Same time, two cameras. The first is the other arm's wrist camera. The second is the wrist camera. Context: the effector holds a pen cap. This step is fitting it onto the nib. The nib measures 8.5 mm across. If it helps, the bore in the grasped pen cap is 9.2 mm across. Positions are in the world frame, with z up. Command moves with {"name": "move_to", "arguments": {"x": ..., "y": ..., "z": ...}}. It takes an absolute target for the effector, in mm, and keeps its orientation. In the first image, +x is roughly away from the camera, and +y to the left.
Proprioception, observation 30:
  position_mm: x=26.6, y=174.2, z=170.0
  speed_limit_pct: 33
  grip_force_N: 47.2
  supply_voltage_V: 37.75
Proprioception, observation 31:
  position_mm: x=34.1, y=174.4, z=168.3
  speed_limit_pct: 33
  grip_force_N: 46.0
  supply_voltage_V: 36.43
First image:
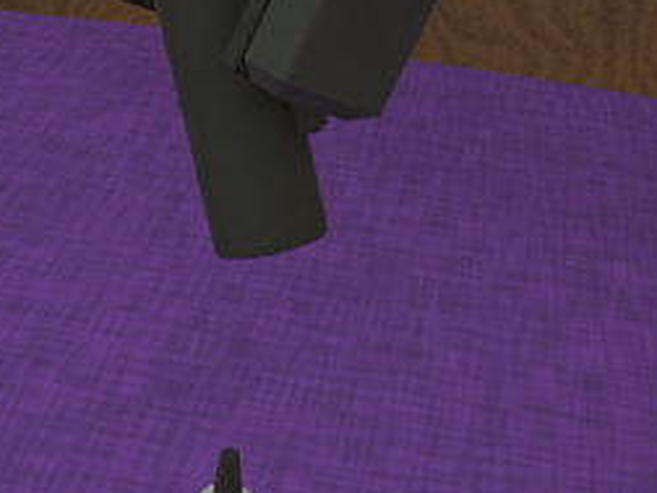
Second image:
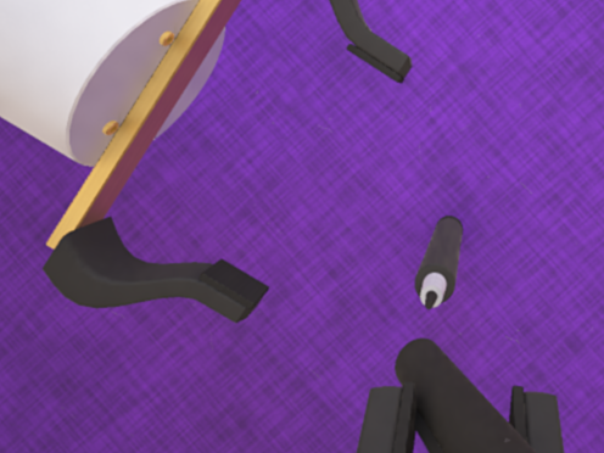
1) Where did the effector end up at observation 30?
x=26.6, y=174.2, z=170.0
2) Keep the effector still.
{"name": "move_to", "arguments": {"x": 34.1, "y": 174.4, "z": 168.3}}
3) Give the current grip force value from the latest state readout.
46.0 N
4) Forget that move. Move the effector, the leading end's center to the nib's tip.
{"name": "move_to", "arguments": {"x": 31.6, "y": 177.8, "z": 138.4}}
